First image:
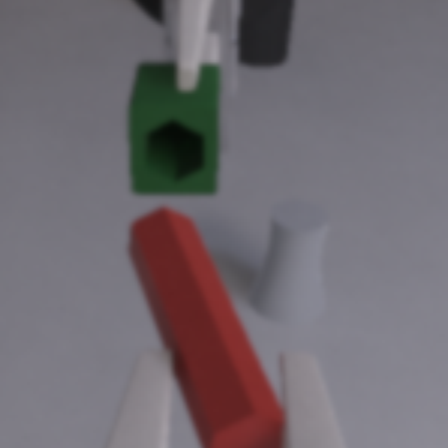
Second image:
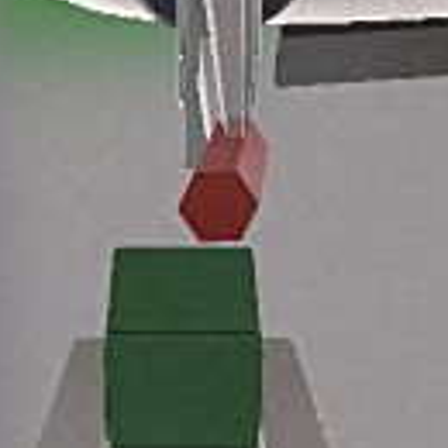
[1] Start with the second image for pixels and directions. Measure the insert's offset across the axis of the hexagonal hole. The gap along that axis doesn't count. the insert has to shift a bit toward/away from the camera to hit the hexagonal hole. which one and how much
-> away, 1.4 mm
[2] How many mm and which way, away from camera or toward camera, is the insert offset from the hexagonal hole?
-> 1.4 mm toward the camera.
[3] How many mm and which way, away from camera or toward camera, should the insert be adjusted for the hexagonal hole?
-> 1.4 mm away from the camera.
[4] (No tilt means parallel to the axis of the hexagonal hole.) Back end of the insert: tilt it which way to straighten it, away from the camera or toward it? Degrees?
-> Toward the camera, 18°
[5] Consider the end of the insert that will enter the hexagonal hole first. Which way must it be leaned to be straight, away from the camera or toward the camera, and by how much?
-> Away from the camera, 18°
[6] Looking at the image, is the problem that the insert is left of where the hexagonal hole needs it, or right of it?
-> It's right of it.
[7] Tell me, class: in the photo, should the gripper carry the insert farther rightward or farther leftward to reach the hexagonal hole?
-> It should carry it farther leftward.
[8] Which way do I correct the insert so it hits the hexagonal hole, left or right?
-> left
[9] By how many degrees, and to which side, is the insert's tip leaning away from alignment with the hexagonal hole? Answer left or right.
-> 5 degrees, left
